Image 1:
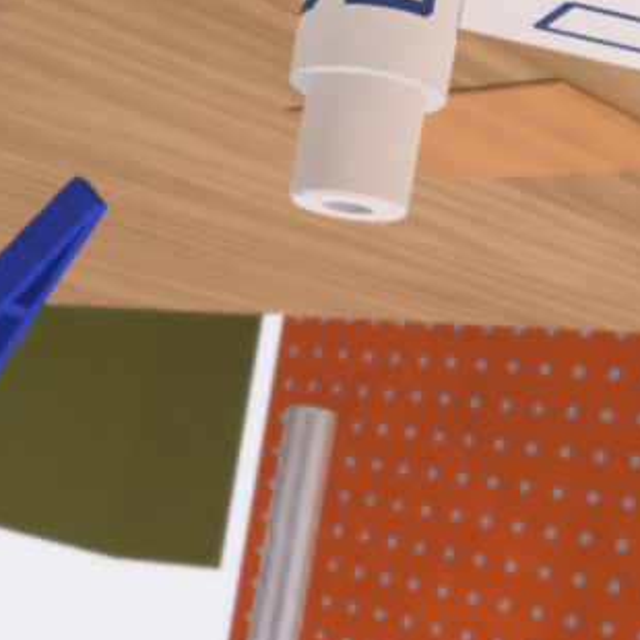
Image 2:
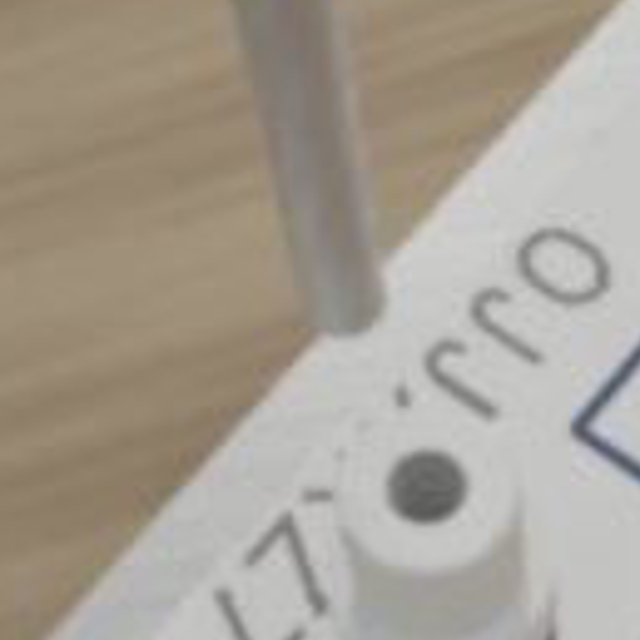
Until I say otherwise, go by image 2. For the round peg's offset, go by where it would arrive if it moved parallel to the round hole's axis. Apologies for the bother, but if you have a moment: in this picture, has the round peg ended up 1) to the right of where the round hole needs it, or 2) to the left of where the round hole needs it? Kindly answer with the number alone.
2
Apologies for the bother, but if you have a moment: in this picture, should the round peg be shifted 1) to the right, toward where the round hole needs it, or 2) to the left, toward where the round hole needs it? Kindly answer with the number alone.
1
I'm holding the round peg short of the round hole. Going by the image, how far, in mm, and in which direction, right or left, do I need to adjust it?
2.9 mm, right
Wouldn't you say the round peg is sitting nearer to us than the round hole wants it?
No
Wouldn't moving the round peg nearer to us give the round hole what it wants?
Yes
